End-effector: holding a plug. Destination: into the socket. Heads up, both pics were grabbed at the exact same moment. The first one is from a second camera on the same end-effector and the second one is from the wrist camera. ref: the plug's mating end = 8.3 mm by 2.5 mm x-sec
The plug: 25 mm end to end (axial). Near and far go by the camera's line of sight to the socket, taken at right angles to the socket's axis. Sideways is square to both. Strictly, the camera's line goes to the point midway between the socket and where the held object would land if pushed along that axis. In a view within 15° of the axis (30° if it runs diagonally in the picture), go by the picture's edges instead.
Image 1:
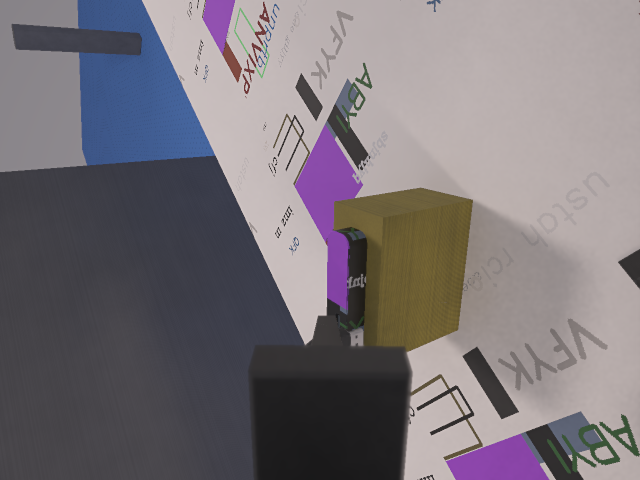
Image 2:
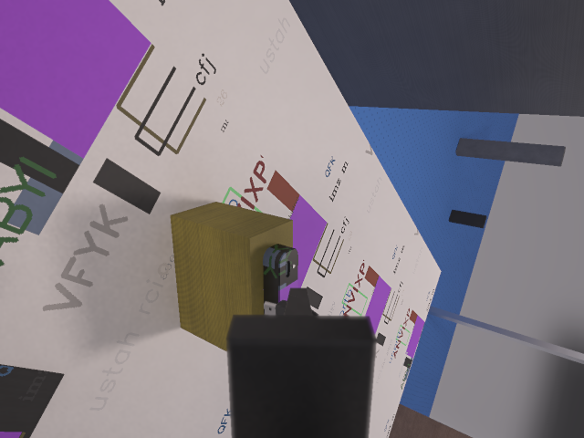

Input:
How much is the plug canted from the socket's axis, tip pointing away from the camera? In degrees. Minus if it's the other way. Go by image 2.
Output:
-4
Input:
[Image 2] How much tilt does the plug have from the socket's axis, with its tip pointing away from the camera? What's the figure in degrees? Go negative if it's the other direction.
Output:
-4
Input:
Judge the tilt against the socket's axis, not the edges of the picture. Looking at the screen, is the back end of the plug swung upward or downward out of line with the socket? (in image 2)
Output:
upward
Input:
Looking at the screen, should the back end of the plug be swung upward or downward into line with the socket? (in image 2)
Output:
downward
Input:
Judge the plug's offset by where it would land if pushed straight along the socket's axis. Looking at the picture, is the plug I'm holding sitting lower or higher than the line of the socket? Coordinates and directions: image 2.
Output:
lower
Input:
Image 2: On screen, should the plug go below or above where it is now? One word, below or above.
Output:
above
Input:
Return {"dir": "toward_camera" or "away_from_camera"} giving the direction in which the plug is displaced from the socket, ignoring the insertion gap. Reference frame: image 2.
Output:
{"dir": "toward_camera"}
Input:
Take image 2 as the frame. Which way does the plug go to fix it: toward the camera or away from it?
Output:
Away from the camera, 17 mm.
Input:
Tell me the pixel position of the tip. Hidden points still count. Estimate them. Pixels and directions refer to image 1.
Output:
(361, 336)
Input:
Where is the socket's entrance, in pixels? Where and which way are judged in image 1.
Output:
(337, 322)
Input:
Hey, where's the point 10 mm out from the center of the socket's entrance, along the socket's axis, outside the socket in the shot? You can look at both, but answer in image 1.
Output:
(319, 328)
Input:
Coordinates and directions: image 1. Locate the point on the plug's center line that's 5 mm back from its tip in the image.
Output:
(351, 340)
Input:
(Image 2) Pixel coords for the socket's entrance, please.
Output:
(288, 269)
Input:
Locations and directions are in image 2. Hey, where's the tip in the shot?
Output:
(265, 309)
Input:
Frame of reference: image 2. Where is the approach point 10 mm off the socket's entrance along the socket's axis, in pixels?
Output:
(304, 274)
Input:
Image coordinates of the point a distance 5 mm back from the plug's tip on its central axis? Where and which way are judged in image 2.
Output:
(275, 312)
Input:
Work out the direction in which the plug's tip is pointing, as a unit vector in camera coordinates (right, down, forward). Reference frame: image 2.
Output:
[-0.87, -0.11, 0.48]
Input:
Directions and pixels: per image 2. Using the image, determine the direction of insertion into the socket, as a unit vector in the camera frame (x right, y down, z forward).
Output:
[-0.81, -0.19, 0.56]
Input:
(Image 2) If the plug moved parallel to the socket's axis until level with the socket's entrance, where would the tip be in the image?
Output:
(252, 304)
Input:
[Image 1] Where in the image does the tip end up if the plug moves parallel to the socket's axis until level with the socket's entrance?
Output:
(376, 331)
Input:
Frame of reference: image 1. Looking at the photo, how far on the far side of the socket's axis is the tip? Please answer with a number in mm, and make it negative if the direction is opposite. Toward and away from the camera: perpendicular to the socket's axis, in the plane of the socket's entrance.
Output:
-26
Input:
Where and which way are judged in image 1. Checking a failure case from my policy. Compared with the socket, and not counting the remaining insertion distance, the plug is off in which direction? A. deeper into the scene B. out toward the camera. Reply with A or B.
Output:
B
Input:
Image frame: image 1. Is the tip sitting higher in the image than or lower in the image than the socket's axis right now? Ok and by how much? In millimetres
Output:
9 mm lower
